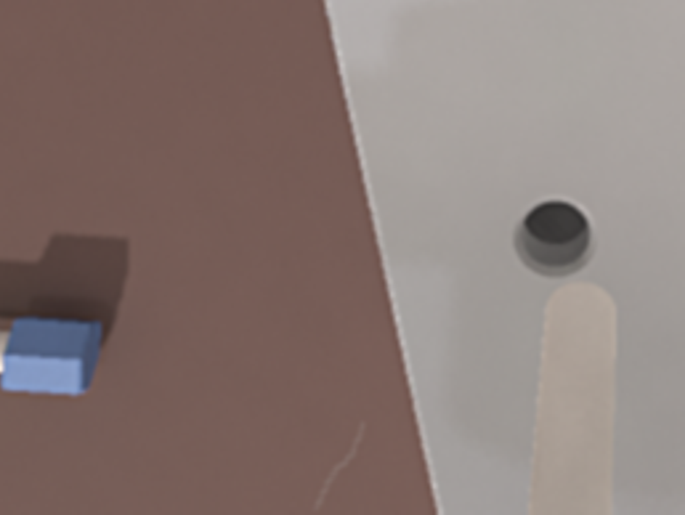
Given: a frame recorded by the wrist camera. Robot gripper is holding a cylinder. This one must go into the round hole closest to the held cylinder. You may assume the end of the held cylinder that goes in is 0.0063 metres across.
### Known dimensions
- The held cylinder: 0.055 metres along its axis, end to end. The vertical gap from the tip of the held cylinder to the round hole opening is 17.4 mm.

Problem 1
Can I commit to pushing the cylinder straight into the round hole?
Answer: Not yet. Swing the cylinder's tail end 3 degrees right and 7 degrees to the near side, pivoting on its leading end. Move the cylinder 0.0025 m left and 0.0032 m to the far side. Then slide it straight in.
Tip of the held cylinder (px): [581, 312]
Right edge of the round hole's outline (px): [590, 237]
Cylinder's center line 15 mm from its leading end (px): [573, 449]
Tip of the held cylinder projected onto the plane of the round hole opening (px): [579, 207]
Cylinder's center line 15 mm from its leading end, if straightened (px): [582, 427]
